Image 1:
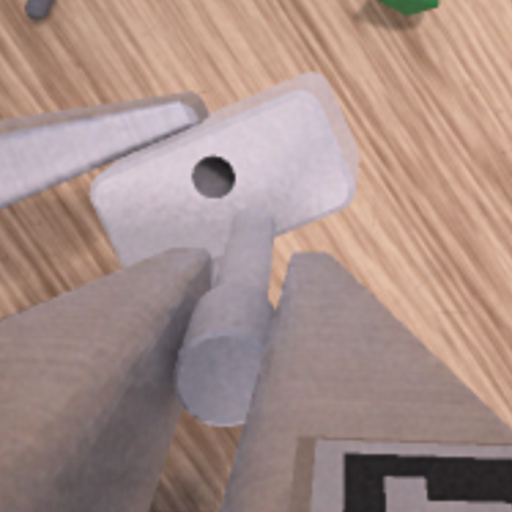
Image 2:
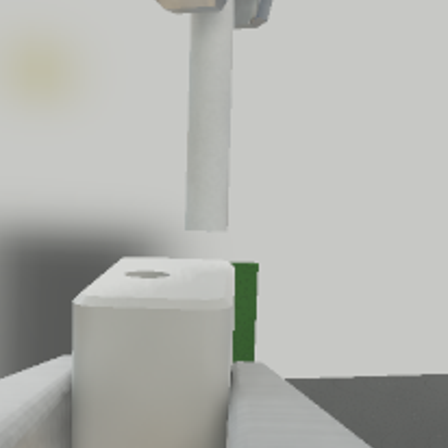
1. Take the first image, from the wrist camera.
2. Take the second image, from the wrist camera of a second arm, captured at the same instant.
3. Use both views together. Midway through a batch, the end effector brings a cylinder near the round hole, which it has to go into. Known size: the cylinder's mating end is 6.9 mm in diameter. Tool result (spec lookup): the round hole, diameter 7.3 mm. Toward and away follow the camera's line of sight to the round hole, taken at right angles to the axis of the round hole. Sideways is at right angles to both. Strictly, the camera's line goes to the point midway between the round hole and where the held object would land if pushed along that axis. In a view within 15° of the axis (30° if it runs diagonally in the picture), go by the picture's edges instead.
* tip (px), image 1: (253, 227)
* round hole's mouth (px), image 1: (213, 177)
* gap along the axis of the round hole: 6.7 mm
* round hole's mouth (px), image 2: (147, 274)
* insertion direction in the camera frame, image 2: [-0.03, 0.99, 0.11]
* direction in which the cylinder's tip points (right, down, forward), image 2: [-0.03, 1.00, 0.01]
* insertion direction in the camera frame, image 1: [0.04, -0.17, 0.98]
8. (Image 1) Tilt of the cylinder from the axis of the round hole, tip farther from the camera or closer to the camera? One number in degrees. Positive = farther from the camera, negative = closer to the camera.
+5
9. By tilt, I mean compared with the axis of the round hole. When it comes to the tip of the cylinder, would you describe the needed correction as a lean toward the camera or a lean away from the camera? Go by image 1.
Toward
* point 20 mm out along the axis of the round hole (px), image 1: (189, 208)
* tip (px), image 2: (206, 230)
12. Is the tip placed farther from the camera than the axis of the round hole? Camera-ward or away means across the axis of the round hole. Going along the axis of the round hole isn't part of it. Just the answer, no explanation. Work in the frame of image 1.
yes
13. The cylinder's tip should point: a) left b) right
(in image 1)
b
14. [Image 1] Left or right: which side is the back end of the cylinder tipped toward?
Right
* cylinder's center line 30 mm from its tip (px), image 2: (211, 44)
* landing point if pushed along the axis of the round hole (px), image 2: (205, 272)
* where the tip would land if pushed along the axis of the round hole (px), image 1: (258, 216)
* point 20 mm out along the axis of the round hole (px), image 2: (149, 146)
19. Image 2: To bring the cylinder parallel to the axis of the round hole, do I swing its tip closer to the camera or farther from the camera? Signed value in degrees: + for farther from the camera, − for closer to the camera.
+6
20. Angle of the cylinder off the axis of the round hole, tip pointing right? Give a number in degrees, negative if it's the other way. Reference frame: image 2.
0
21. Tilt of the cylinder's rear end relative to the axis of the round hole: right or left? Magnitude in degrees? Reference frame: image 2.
0 degrees
